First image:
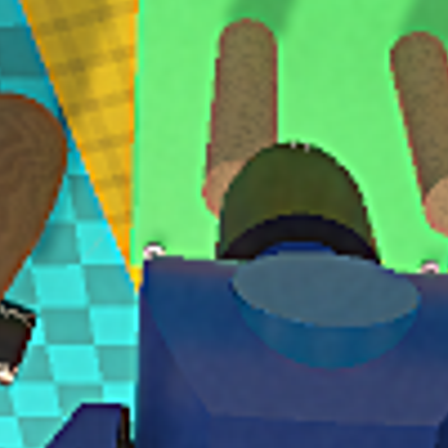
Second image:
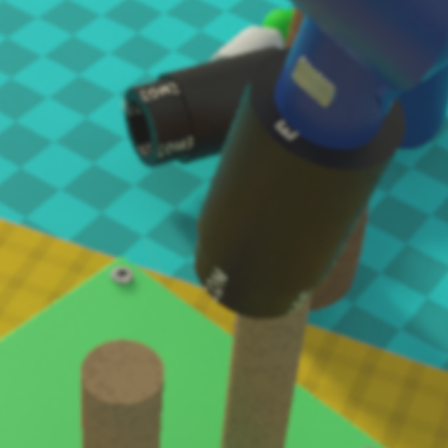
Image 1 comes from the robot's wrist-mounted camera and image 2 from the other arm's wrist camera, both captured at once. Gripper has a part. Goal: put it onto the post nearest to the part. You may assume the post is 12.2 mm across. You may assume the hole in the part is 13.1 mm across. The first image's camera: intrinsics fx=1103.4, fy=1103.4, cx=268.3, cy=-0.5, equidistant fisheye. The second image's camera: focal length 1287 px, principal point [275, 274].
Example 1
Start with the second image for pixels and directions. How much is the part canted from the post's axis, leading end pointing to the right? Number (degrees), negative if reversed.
-11.3
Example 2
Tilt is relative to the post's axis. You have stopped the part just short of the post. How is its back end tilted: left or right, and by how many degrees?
Right, 11.3°
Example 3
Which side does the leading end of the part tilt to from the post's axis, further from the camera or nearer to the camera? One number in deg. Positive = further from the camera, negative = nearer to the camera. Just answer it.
7.0
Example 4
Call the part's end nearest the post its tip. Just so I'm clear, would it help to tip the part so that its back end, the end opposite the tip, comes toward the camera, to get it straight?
No
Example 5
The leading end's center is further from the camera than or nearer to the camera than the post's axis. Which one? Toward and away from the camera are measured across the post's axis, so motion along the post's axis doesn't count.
Nearer
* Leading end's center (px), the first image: [292, 200]
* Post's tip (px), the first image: [240, 193]
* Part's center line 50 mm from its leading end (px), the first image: [302, 338]
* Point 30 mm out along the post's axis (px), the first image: [235, 308]
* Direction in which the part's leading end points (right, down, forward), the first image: [0.00, -0.14, 0.99]
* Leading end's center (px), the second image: [252, 268]
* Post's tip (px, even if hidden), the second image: [280, 251]
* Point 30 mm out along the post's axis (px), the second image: [302, 103]
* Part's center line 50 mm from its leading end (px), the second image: [358, 40]
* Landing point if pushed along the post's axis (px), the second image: [251, 278]
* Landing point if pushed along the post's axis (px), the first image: [291, 192]
